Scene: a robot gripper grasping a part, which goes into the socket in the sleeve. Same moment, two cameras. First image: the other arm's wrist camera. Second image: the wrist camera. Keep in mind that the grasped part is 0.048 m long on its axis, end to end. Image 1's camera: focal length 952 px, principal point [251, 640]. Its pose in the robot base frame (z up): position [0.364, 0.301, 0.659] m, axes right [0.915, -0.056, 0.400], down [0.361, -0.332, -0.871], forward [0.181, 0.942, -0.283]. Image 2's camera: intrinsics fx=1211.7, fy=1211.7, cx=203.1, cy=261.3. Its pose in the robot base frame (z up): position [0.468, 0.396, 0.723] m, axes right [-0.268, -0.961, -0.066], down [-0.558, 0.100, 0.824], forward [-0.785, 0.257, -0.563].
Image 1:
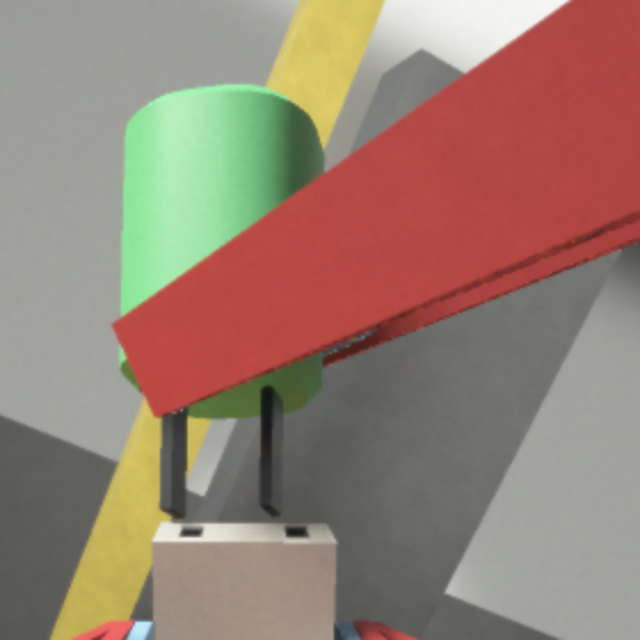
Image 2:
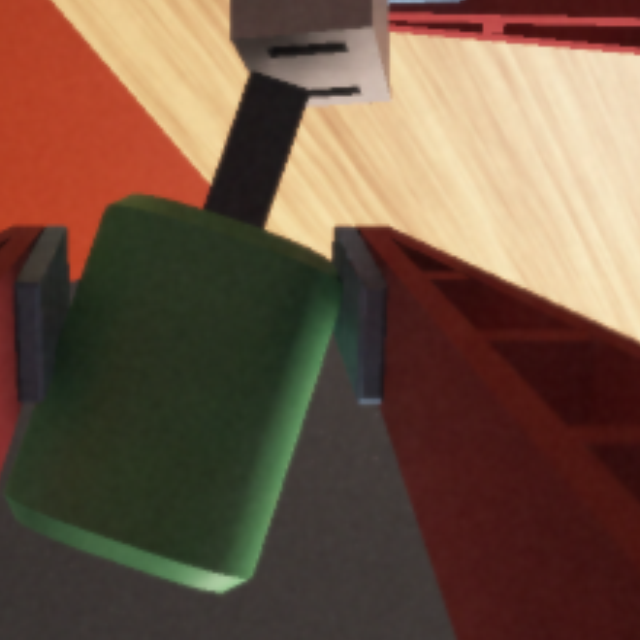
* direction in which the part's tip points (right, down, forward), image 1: [-0.02, 1.00, -0.04]
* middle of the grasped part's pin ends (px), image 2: [276, 98]
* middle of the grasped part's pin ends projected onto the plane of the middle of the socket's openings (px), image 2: [276, 85]
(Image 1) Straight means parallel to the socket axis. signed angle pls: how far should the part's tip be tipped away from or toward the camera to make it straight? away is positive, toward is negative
+19°
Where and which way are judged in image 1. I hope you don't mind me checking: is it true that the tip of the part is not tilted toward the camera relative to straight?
No
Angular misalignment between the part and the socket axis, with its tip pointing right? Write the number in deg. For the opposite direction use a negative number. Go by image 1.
-1
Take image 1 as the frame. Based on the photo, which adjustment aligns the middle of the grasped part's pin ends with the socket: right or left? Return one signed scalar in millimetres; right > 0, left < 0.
2.8
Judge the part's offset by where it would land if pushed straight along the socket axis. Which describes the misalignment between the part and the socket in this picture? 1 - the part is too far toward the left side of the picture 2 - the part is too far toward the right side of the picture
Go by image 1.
1
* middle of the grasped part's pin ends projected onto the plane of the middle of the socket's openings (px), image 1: [221, 525]
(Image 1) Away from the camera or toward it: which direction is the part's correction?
Toward the camera.
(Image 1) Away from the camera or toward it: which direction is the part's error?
Away from the camera.
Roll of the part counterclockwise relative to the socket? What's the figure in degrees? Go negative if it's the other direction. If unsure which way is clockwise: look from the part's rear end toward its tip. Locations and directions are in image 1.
-14
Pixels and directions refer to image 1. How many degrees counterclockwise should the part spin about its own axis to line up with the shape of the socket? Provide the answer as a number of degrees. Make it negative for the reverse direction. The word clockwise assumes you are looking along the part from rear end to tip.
14
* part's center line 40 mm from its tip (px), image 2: [150, 469]
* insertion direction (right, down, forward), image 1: [0.00, 0.96, 0.28]
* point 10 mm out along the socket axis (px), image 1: [244, 448]
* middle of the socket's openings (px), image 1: [244, 532]
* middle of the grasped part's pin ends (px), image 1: [221, 514]
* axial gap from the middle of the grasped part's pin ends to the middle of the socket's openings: 1.4 mm
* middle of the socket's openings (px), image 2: [316, 72]
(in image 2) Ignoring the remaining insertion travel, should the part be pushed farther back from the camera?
No.
